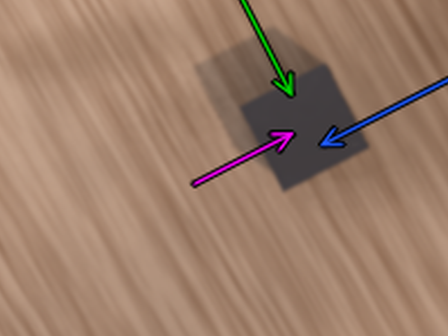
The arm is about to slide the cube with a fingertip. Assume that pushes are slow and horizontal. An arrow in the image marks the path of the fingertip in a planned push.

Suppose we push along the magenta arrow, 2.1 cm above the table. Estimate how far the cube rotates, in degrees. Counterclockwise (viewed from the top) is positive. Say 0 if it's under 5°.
0
